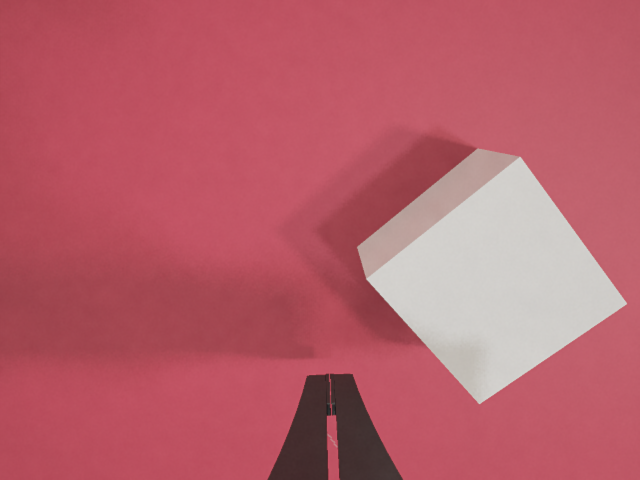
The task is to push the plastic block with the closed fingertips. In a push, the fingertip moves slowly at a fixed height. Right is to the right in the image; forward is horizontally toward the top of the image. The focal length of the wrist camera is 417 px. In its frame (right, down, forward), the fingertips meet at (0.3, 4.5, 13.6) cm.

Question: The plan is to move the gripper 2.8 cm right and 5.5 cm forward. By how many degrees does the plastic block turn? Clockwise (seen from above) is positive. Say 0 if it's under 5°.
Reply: 44
